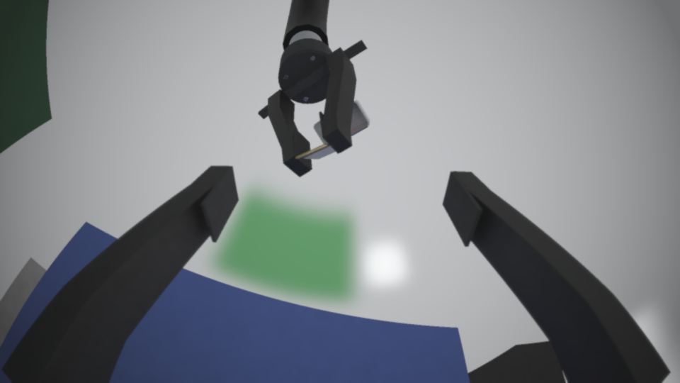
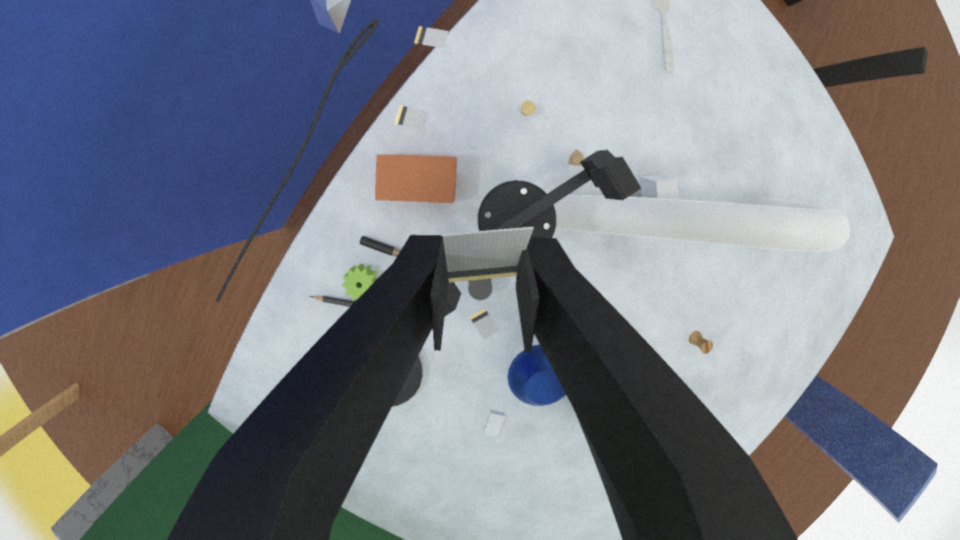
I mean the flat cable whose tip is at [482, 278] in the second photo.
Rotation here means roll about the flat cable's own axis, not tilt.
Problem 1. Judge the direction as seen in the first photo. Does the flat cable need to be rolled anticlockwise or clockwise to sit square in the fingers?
anticlockwise
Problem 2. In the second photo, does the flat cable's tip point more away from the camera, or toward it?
away
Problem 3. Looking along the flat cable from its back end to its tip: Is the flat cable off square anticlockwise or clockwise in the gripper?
anticlockwise
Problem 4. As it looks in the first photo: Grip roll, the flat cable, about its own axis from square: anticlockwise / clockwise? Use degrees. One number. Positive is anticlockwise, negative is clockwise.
-7
